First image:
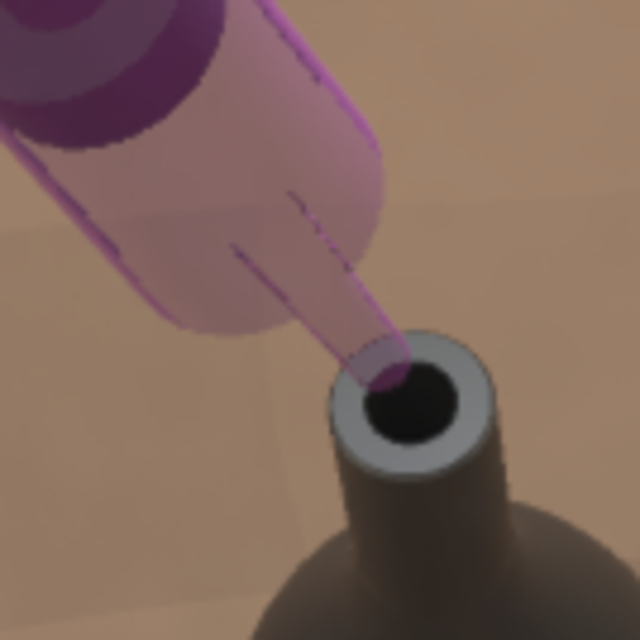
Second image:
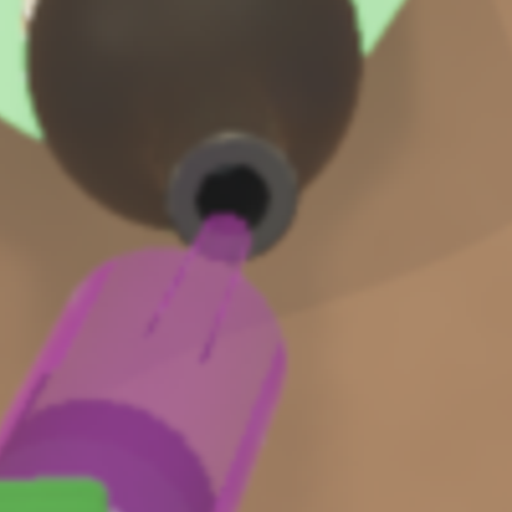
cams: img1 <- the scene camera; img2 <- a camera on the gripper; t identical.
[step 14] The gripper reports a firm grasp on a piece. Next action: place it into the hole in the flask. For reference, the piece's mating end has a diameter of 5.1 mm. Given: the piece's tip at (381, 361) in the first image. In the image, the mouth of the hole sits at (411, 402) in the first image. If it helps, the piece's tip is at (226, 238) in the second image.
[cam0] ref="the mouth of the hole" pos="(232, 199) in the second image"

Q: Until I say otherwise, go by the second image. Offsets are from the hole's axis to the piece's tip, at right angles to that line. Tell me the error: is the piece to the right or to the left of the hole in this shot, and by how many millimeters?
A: To the left, 1.4 millimeters

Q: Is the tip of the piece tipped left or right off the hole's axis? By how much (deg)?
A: right, 16°

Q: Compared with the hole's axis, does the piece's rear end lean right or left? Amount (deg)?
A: left, 16°

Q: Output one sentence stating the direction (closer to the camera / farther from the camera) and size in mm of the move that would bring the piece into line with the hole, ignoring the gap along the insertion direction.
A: Move it 0.8 mm closer to the camera.

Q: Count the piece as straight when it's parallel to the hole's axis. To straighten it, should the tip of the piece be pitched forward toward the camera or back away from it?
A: The tip should be pitched back away from the camera.

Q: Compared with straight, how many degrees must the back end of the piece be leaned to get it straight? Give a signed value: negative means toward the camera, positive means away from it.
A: -2°

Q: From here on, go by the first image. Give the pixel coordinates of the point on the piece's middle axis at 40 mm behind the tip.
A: (146, 81)

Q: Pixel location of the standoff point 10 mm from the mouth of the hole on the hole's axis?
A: (399, 330)

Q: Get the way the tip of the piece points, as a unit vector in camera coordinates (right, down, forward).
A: [0.34, 0.30, 0.89]

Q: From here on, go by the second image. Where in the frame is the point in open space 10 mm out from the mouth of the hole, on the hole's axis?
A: (242, 232)

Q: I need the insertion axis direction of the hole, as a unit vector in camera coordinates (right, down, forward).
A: [0.00, -0.42, 0.91]

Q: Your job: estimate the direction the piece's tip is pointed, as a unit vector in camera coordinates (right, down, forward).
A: [0.25, -0.51, 0.82]

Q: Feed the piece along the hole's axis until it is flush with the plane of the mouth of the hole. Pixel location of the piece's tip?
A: (219, 213)

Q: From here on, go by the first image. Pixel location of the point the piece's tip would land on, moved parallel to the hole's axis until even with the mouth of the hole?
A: (390, 414)
